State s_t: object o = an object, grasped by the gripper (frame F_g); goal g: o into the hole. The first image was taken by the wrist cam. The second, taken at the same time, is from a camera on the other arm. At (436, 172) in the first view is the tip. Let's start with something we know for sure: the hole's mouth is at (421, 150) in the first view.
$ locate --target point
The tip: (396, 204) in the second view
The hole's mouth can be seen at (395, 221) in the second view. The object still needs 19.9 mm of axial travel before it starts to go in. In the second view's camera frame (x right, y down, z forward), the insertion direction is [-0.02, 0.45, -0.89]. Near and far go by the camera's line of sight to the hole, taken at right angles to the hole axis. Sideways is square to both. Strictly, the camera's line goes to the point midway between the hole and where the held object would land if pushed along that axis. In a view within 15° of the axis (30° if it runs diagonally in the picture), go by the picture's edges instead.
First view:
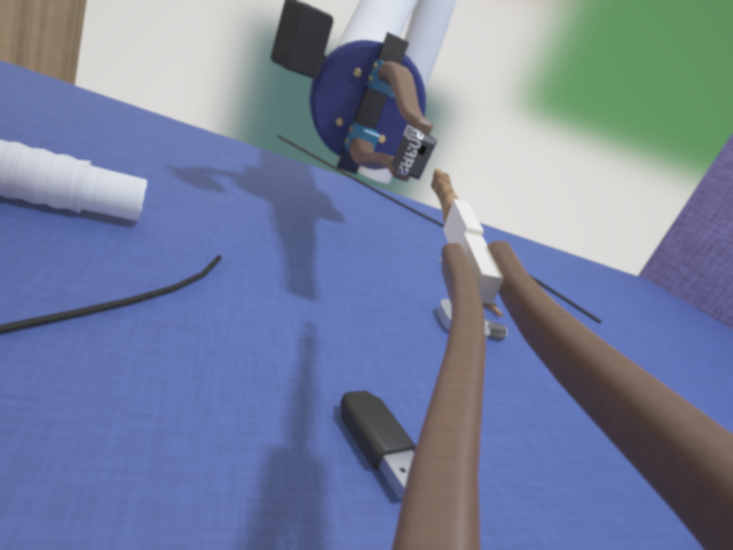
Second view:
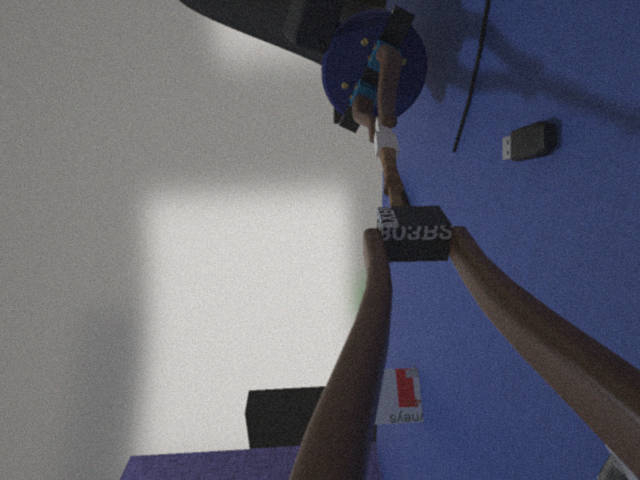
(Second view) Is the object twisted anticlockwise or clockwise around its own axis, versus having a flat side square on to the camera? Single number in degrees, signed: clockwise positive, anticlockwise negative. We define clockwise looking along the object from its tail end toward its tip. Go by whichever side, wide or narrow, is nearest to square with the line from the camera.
-21
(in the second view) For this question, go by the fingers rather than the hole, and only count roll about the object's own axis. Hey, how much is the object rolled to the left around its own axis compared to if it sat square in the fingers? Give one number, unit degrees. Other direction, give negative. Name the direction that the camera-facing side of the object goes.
17
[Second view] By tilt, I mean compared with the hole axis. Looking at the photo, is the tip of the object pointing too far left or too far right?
It's pointing too far left.
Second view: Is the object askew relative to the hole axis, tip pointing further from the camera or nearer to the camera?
further
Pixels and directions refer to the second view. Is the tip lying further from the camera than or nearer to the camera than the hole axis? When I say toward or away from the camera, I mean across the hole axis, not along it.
further
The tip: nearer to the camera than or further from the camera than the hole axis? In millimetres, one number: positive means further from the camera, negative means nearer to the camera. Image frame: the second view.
3.4
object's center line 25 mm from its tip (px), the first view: (445, 193)
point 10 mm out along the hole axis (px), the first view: (428, 156)
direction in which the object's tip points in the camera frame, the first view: [0.01, -0.48, 0.88]
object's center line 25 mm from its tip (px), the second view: (390, 173)
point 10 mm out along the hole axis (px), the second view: (390, 208)
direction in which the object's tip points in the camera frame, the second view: [-0.07, 0.58, -0.81]
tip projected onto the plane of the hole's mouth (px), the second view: (405, 227)
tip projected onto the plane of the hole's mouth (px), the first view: (423, 159)
